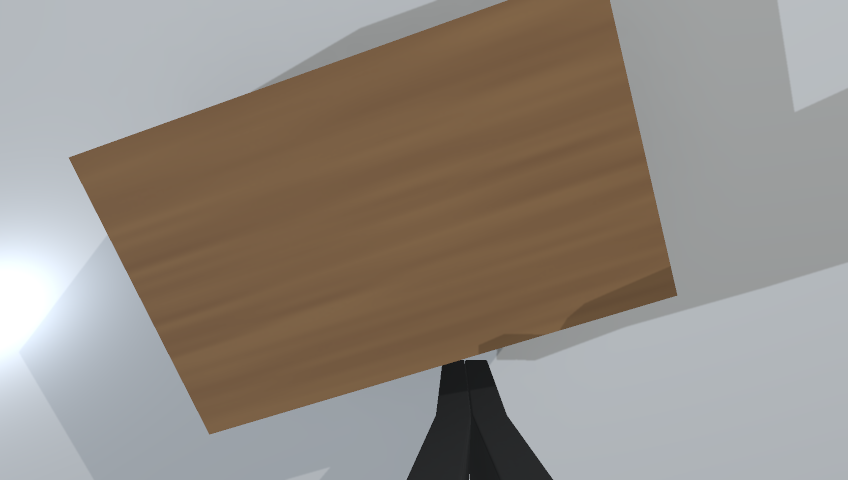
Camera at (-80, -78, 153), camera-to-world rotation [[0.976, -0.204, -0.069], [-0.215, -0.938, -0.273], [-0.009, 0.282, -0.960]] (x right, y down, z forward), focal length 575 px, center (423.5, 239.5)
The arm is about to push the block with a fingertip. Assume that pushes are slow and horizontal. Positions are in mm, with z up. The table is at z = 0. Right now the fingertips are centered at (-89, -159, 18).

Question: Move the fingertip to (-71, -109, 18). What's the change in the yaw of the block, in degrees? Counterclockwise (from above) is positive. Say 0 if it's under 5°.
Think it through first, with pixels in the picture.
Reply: The push goes from (463, 389) to (496, 190).
In the picture, it goes mostly up.
The center of mass is at (391, 198). Projected to the push's height, it's at (393, 191).
The push's line passes right of the center of mass.
Pushing up, right of the center of mass, turns it counterclockwise.
Answer: 29

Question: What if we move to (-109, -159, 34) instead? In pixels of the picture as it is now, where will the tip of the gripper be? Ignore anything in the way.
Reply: (385, 441)

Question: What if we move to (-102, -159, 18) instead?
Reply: (413, 399)

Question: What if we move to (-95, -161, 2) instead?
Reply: (442, 370)
